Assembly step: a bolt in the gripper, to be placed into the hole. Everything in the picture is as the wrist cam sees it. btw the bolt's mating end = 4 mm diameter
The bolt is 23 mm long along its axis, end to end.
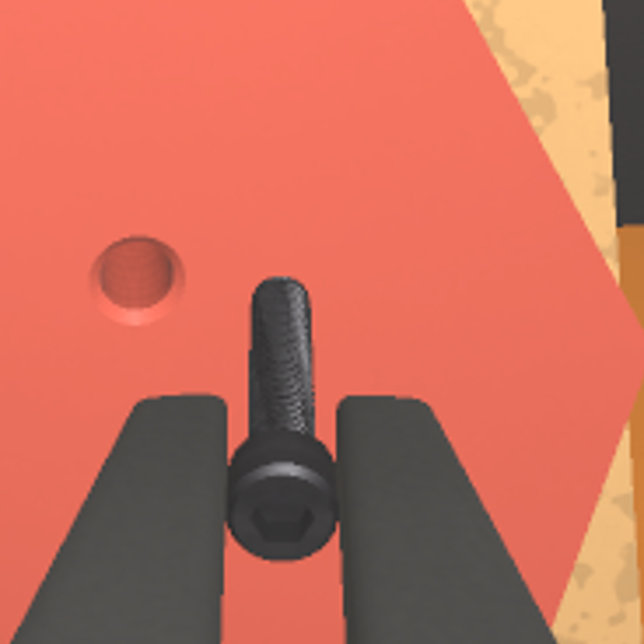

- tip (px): [280, 301]
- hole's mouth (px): [137, 280]
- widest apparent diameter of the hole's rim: 75 px
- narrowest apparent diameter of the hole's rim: 68 px
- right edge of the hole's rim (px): [174, 274]
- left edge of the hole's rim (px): [100, 287]
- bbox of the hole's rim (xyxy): [99, 246, 174, 315]
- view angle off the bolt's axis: 29.8°
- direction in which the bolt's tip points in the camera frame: [0.00, -0.27, 0.96]
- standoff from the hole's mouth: 7.7 mm
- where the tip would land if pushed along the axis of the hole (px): [268, 248]
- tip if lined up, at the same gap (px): [142, 335]

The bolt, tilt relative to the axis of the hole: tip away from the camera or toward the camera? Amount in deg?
toward, 1.4°

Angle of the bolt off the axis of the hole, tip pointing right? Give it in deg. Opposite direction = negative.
+6.5

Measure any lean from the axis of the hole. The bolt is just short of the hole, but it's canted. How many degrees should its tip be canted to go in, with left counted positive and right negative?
+6.5°

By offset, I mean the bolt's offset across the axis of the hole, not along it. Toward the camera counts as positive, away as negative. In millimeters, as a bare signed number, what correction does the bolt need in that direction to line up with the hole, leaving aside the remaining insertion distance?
-0.7

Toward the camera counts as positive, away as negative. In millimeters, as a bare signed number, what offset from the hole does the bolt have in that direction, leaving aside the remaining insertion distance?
0.7
